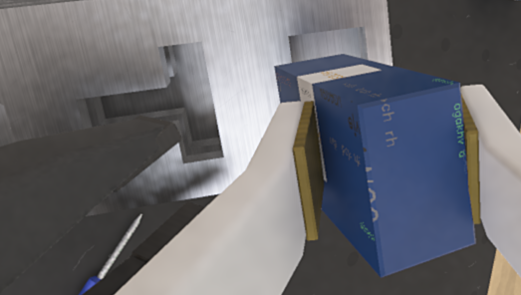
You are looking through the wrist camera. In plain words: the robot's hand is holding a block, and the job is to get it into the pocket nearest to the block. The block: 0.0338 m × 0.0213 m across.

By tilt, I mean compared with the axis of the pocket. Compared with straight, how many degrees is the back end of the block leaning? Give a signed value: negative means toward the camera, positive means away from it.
-4°
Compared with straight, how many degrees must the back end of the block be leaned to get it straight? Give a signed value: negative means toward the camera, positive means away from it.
+4°
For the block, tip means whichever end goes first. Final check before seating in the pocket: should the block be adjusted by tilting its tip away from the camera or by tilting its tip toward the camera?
It should be adjusted by tilting its tip 4° toward the camera.
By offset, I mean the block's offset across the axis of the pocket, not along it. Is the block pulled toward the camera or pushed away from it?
pulled
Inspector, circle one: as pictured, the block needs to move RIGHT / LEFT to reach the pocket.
Right
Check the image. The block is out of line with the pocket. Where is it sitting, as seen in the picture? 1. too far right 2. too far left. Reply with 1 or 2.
2
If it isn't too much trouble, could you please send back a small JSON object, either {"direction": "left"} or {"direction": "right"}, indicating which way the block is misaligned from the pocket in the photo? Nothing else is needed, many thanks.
{"direction": "left"}
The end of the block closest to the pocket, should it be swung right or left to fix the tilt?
It should be swung right.
